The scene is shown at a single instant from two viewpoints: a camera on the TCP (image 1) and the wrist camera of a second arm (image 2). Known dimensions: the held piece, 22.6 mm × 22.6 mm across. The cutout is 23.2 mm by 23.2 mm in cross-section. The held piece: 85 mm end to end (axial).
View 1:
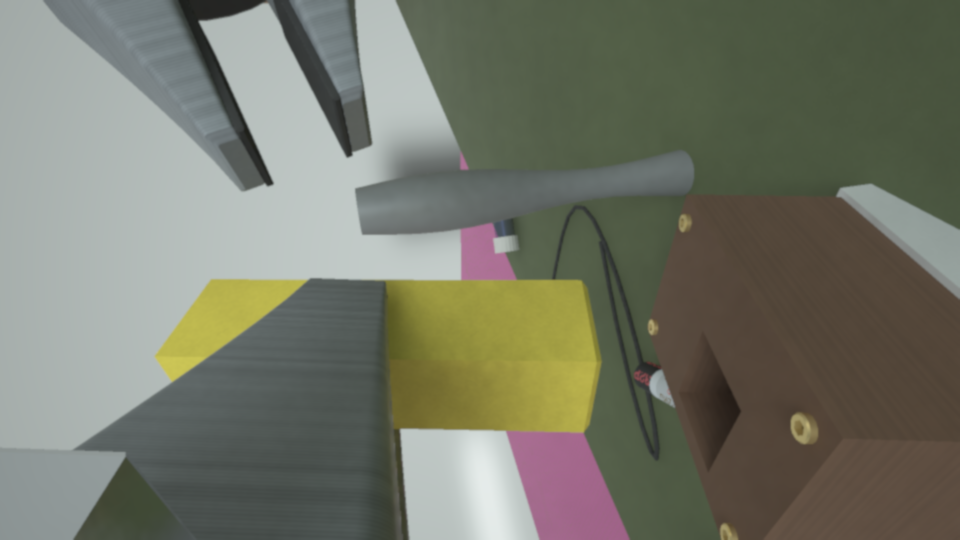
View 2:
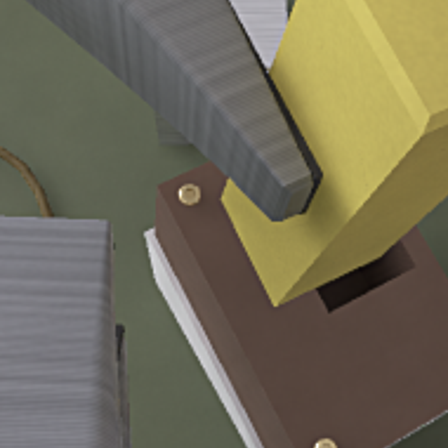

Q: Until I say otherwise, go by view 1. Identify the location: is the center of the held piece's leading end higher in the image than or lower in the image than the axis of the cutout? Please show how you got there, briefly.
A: Tip at (588, 355), cutout at (705, 400)
Gap along the axis ≈ 30.4 mm
Pushed straight in, it lands at (732, 358)
Its miss has a component of 42.3 px up in the image
Scale that way ≈ 4.59 px/mm
Offset = 42.3 / 4.59 = 9.2 mm
Final answer: higher
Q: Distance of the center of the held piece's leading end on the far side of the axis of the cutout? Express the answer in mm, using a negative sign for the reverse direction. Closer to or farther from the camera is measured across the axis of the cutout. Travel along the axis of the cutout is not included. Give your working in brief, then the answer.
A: View 1: tip at (588, 355), cutout at (705, 400)
View 2: tip at (299, 230), cutout at (347, 244)
Let g be the gap along the axis, d the offset away from view 1's camera, and s the offset downward in view 1
s ≈ -9.2 mm
In view 1 it looks 21.9 mm out along the axis: 0.92 g + 0.4 d + 0.02 s = 21.9
In view 2 it looks -8.8 mm across the axis (right is positive): 0.89 d - 0.46 s = -8.8
Solving: g = 30.4 mm, d = -14.6 mm
Final answer: -14.6
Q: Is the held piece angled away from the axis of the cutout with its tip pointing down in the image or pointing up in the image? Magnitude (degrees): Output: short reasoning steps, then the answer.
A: Tip at (588, 355)
50 mm back along its center line: (356, 352)
If it were straight, that would be at (354, 349)
The difference has a component of 2.7 px down in the image
At about 4.69 px/mm, that's 2.7 / 4.69 = 0.6 mm
Its tail end leans asin(0.6 / 50) = 1° that way, so its tip points up in the image
Final answer: up, 1 degree
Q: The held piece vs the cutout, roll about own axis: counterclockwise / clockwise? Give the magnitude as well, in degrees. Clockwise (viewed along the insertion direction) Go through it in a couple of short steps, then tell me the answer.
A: Across its tip, its midline runs from (582, 321) to (595, 394)
Matched to the cutout, that would run from (582, 322) to (595, 393)
So it's rolled about 2° clockwise
Final answer: clockwise, 2 degrees
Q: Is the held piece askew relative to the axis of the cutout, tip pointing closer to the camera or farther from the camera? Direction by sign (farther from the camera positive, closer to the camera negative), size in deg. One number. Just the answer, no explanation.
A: -2
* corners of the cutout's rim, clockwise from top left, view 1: (702, 330), (741, 411), (708, 472), (678, 392)
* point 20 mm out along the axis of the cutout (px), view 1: (620, 398)
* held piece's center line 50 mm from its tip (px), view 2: (370, 128)
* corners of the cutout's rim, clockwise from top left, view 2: (278, 222), (365, 179), (416, 266), (329, 313)
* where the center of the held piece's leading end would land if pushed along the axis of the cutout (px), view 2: (276, 268)
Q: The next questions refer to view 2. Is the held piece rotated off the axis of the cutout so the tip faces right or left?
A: left
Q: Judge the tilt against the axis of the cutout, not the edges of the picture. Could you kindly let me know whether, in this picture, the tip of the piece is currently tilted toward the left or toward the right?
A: The tip is tilted toward the left.
